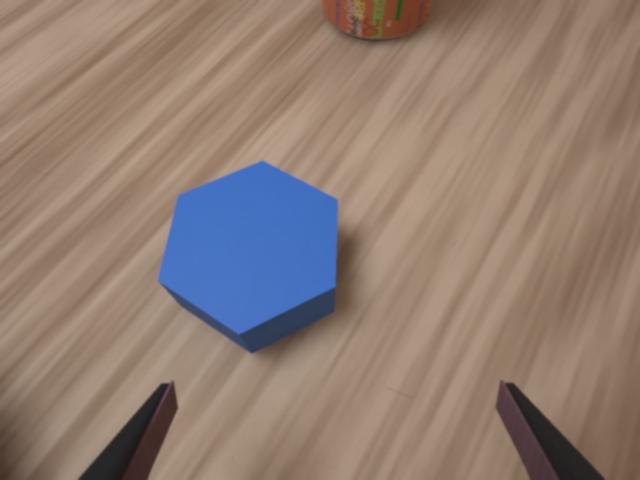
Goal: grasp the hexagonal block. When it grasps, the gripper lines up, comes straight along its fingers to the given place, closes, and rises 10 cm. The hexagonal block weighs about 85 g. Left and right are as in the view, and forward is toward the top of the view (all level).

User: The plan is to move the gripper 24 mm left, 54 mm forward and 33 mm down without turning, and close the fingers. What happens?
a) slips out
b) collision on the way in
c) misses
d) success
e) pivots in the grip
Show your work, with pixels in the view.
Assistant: Open fingertips: (162, 262) and (377, 260)
Their height above the table: 19 mm
Way in: clear.
The fingers overlap it by 18 mm from their tips.
Width at the pads: 63 mm
Once gripped, the pads press on it head-on.
Weight: about 85 g
Center of mass: (257, 254)
The pads can hold that.
Answer: d

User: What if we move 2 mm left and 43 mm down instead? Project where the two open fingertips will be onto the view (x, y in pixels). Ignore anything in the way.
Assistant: (208, 413) and (447, 413)

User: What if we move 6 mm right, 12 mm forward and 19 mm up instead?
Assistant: (186, 326) and (544, 324)

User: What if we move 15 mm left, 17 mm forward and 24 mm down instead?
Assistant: (163, 350) and (416, 349)

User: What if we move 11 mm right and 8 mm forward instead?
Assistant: (221, 361) and (533, 360)

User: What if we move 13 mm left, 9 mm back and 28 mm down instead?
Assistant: (157, 438) and (427, 439)

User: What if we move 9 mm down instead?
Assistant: (186, 399) and (486, 399)
